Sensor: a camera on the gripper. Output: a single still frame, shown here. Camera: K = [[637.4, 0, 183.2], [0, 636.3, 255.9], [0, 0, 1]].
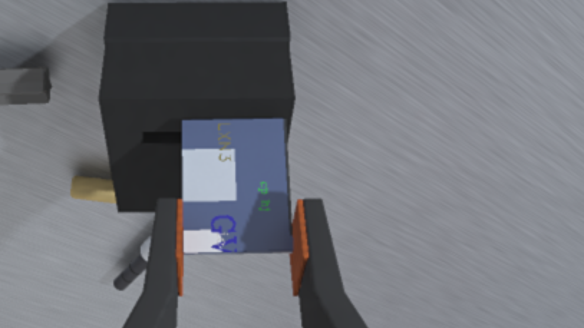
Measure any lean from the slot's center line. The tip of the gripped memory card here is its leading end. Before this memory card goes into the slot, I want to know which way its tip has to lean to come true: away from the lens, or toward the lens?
Away from the lens

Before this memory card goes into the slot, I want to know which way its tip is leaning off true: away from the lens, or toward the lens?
Toward the lens

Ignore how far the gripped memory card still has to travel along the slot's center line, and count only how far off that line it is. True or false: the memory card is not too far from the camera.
True

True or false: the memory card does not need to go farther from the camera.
False

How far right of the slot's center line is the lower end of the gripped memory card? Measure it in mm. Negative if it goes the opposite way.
9.4
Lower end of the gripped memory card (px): x=233, y=120
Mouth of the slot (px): x=194, y=138
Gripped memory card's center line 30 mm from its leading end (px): x=238, y=244
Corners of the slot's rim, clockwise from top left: x=141, y=133, x=248, y=132, x=247, y=144, x=142, y=144
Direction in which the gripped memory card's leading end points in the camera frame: [-0.01, -0.96, 0.27]
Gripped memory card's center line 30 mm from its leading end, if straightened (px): x=237, y=224
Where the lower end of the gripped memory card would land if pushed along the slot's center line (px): x=233, y=114
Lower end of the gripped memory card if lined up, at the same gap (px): x=194, y=144
